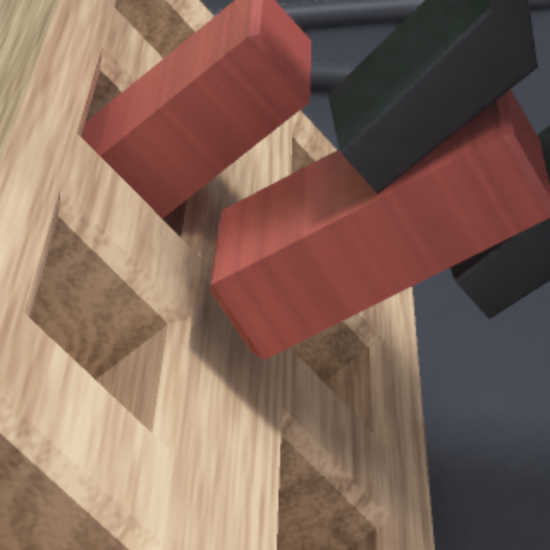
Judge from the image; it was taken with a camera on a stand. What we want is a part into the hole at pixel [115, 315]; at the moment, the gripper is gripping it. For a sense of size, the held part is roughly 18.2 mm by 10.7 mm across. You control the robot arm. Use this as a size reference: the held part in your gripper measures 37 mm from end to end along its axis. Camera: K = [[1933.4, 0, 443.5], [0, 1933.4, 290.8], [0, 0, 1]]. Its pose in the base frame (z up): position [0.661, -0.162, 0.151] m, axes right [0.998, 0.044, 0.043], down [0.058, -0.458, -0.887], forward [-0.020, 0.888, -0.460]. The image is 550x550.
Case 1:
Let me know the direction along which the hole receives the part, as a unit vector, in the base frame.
[-0.75, -0.07, -0.66]
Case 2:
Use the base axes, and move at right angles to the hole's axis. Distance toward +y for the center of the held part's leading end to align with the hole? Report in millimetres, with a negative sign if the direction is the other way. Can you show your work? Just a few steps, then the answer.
Move toward the bottom of the picture ≈ -5.4 mm, along [0.65, -0.26, -0.71]
Move further from the camera ≈ -18.6 mm, along [0.12, 0.96, -0.25]
y: -5.4 × -0.26 + -18.6 × 0.96 = -16.5 mm
Answer: -16.5
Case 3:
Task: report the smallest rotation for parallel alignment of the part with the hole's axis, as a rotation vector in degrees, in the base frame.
[0, -10, 1]
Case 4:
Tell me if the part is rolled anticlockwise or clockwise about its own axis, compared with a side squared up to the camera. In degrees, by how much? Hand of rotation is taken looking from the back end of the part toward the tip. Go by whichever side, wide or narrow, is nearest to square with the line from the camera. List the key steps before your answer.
Across its tip, its midline runs from [214, 255] to [256, 316]
Square to the camera, that would run from [217, 251] to [253, 322]
So it's rolled about 23° anticlockwise
Answer: 23° anticlockwise
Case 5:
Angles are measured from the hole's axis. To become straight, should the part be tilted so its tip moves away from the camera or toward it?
It should be tilted so its tip moves away from the camera.
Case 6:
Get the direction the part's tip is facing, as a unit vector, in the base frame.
[-0.86, -0.07, -0.51]
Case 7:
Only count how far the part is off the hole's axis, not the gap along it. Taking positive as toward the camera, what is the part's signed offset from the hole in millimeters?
-18.6 mm
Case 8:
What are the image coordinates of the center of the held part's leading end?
[235, 286]
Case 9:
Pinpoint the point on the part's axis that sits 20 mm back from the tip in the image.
[393, 206]
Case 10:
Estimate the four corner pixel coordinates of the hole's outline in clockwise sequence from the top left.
[70, 206], [180, 314], [163, 433], [40, 316]
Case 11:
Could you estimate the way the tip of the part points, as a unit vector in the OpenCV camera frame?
[-0.88, 0.44, 0.19]
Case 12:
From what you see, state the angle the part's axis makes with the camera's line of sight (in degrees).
74
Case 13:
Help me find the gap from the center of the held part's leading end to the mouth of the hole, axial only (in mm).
5.6
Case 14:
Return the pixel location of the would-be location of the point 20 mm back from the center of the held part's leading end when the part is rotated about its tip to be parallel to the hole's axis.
[374, 180]
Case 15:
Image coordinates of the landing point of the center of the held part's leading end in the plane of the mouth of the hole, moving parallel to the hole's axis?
[197, 315]
